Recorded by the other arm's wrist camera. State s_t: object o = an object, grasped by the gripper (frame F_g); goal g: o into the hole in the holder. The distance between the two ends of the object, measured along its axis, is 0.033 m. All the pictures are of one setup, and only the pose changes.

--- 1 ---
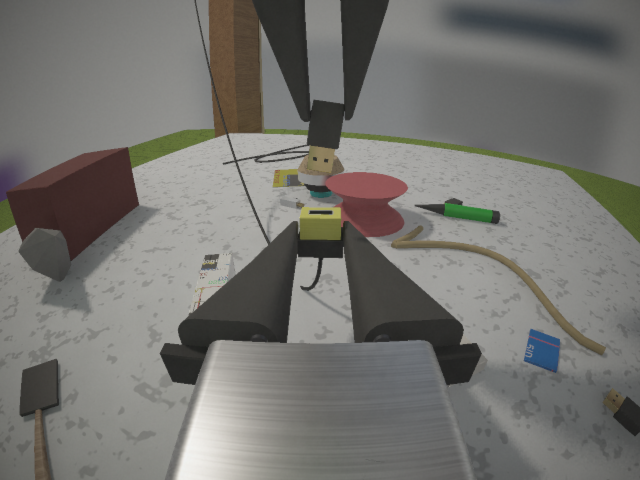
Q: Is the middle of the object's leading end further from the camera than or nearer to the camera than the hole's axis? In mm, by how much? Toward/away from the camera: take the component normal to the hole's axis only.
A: nearer, 11 mm
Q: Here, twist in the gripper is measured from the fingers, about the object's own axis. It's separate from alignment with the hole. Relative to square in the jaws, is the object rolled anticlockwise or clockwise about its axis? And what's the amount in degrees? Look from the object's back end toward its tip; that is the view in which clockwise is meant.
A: 0°
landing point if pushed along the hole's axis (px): [319, 221]
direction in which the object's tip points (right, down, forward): [-0.14, 0.89, 0.44]

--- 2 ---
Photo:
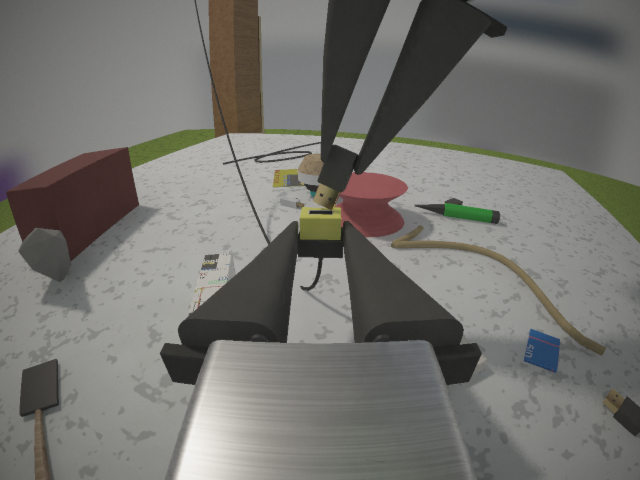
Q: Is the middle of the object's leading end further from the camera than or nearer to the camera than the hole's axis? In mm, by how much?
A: further, 4 mm
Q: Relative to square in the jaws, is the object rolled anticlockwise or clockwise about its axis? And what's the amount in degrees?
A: clockwise, 17°
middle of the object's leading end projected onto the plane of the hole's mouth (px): [323, 209]
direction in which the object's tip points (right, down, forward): [-0.34, 0.82, 0.46]

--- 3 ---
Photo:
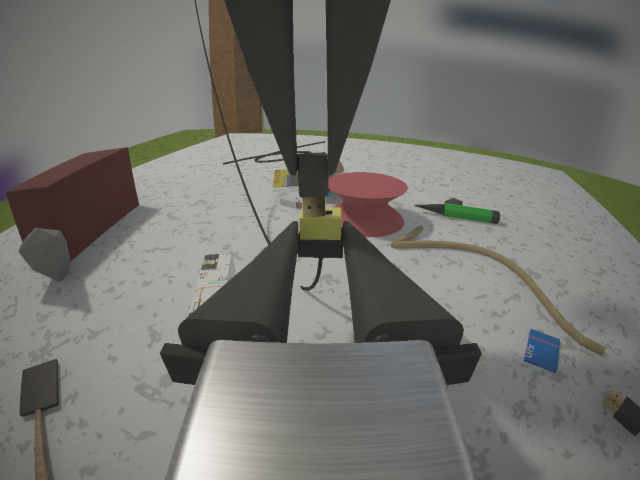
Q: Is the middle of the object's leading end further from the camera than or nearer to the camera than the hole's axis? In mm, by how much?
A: nearer, 4 mm
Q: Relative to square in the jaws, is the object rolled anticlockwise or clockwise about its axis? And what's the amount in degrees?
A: anticlockwise, 8°
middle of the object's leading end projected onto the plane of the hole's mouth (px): [313, 215]
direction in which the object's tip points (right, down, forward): [0.02, 0.87, 0.48]

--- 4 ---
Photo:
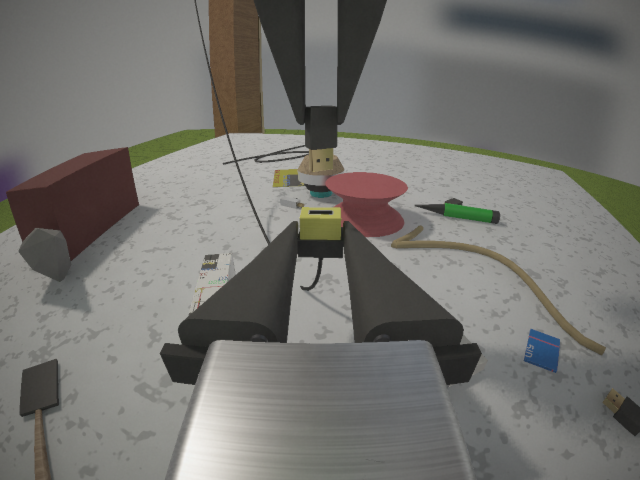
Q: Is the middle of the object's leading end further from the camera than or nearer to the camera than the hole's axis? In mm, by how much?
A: further, 2 mm
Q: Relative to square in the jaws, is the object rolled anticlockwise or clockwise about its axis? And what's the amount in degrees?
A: anticlockwise, 28°
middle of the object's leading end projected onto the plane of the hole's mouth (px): [321, 210]
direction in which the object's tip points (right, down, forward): [0.00, 0.87, 0.48]

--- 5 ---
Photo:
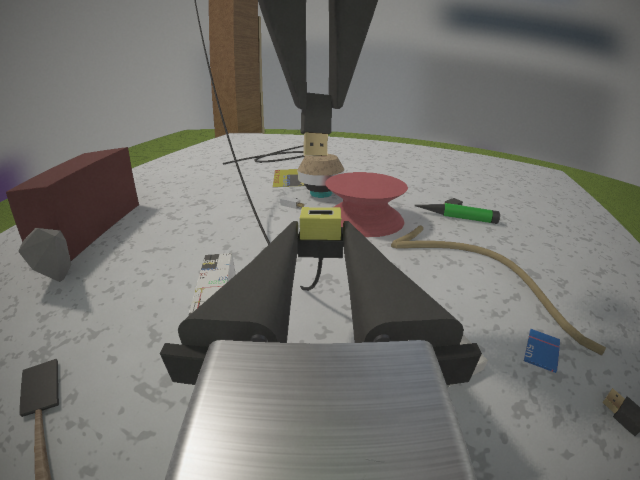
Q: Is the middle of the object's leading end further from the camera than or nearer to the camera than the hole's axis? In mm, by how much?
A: further, 4 mm
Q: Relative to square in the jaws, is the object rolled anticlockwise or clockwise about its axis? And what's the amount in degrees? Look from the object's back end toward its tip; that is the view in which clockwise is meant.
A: anticlockwise, 1°
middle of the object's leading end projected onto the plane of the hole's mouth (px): [315, 209]
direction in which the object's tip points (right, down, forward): [-0.02, 0.99, 0.13]

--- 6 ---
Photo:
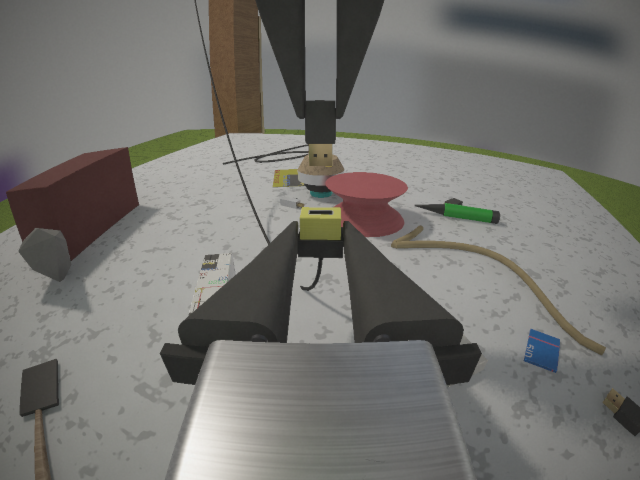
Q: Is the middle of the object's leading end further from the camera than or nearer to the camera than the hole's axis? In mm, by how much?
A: 0 mm
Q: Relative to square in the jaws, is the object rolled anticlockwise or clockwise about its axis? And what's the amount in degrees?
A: 0°
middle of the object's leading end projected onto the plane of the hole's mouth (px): [320, 212]
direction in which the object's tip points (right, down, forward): [0.00, 0.87, 0.48]

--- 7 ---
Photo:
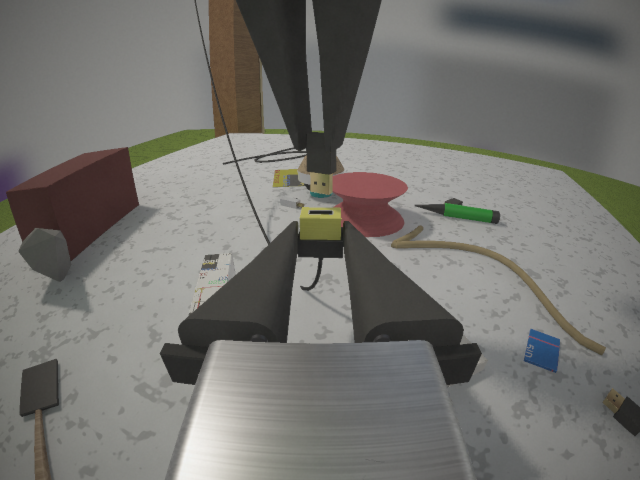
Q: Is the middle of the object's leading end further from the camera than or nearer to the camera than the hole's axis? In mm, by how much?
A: further, 9 mm
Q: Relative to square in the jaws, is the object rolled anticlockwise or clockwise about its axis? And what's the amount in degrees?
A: 0°
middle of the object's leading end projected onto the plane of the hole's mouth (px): [321, 205]
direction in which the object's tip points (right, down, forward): [0.00, 0.89, 0.45]
